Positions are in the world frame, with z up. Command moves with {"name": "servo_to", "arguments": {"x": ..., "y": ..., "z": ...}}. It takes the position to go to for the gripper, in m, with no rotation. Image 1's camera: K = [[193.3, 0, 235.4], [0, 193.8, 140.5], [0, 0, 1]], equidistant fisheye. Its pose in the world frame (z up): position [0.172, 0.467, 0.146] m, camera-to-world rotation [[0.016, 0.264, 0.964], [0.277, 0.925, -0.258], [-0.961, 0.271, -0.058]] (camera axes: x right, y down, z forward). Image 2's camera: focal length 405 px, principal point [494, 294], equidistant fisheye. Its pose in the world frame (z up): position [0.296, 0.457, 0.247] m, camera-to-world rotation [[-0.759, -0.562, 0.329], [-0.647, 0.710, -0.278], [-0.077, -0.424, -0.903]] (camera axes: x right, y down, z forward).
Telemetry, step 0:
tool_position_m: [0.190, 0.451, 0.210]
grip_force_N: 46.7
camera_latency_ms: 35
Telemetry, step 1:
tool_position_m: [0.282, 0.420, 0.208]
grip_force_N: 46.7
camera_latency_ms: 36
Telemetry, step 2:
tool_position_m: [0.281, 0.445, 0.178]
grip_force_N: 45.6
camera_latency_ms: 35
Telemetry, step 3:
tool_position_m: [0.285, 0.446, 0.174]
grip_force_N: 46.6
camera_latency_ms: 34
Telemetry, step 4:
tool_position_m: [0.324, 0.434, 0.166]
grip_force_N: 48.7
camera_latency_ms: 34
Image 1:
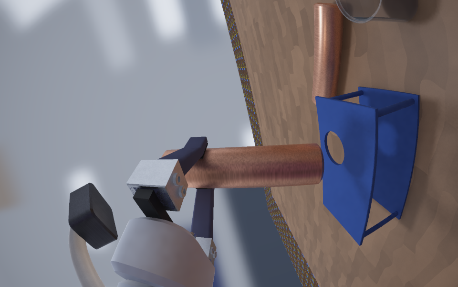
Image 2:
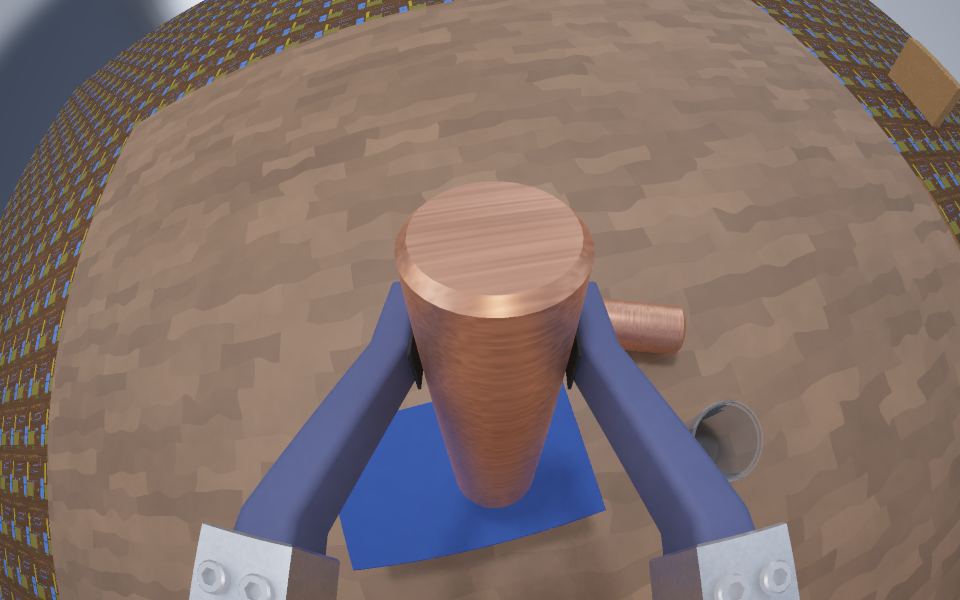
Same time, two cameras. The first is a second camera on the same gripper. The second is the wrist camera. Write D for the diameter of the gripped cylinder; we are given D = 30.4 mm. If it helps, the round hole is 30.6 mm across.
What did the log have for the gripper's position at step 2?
[0.281, 0.445, 0.178]
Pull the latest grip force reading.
48.7 N
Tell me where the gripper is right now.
[0.324, 0.434, 0.166]
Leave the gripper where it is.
{"name": "servo_to", "arguments": {"x": 0.324, "y": 0.434, "z": 0.166}}
